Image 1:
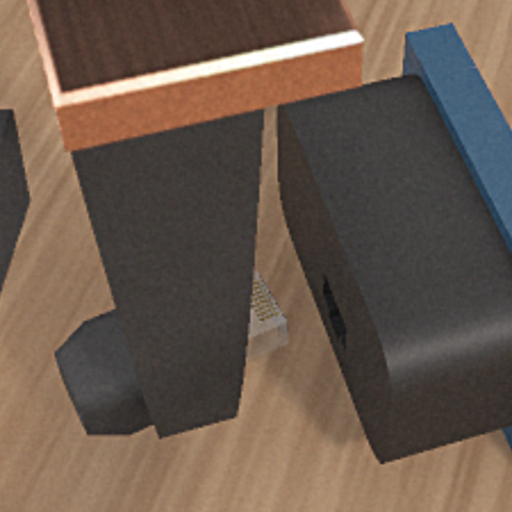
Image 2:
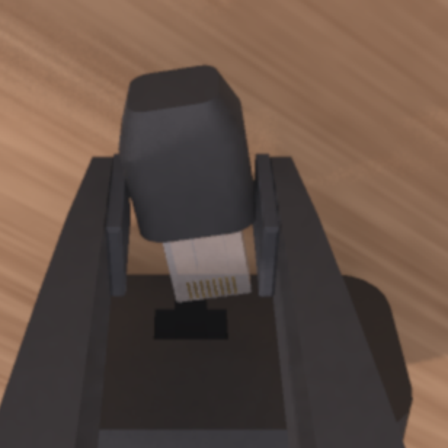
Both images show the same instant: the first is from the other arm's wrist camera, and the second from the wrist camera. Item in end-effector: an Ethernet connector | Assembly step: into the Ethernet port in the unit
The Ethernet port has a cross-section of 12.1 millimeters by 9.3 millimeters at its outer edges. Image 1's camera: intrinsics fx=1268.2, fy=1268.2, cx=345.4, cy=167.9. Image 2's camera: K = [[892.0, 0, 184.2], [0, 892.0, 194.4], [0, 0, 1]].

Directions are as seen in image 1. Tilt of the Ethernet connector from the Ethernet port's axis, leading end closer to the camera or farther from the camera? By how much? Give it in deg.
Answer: Farther, 5 degrees
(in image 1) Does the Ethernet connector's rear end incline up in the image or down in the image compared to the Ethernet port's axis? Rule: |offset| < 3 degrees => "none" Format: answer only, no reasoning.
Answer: Down
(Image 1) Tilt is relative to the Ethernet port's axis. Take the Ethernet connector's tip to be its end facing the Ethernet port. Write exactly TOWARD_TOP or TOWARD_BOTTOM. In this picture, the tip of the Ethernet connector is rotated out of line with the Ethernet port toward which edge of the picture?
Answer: TOWARD_TOP
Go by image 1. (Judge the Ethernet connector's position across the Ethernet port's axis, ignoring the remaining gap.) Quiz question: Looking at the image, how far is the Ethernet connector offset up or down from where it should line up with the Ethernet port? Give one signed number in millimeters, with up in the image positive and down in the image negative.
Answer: +4 mm
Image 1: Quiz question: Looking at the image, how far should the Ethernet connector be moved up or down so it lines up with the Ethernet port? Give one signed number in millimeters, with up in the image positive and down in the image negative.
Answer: -4 mm
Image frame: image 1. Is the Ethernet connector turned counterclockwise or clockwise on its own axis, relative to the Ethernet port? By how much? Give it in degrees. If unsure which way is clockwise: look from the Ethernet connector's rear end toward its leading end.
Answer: 0 degrees
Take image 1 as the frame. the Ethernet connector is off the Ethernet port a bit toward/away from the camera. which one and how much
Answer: away, 1 mm
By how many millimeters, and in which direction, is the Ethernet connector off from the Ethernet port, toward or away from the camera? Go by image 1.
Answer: 1 mm away from the camera
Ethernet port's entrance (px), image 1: (334, 311)
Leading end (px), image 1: (273, 306)
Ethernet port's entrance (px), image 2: (190, 323)
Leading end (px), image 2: (213, 284)
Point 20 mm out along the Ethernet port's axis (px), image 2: (191, 229)
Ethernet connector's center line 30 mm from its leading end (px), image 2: (180, 124)
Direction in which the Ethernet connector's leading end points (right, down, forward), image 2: [0.17, 0.80, 0.58]
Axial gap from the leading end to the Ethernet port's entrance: 10 mm
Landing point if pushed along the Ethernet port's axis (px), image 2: (212, 328)
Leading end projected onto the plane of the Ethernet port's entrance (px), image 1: (328, 291)
